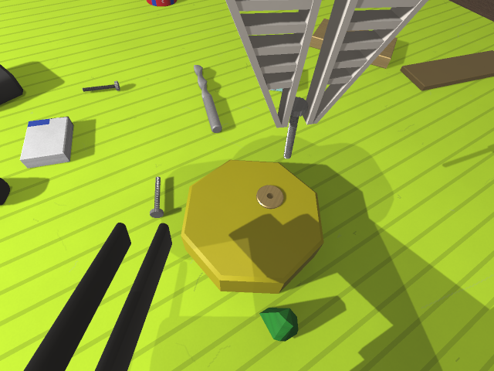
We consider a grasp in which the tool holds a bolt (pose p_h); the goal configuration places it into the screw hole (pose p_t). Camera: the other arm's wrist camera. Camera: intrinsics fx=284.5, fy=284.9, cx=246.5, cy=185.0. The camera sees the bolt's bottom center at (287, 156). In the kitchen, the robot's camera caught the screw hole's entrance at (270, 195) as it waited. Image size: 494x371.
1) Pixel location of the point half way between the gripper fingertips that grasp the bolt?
(294, 120)
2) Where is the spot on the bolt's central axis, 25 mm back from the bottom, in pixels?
(296, 105)
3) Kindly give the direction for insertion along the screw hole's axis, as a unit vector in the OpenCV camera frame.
[-0.05, 0.57, 0.82]
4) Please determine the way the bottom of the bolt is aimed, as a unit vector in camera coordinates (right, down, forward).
[0.00, 0.56, 0.83]
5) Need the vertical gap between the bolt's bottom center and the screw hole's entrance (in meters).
0.039 m
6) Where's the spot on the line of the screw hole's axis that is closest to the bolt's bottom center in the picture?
(281, 143)
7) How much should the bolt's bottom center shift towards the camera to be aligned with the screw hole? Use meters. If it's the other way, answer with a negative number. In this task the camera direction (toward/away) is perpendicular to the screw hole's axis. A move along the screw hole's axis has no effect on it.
-0.006
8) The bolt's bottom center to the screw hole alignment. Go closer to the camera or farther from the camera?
farther
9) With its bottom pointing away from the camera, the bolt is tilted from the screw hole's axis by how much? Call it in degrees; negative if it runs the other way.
1
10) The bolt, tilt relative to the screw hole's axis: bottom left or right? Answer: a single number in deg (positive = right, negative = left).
2
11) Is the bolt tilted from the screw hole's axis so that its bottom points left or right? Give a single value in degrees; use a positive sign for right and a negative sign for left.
2
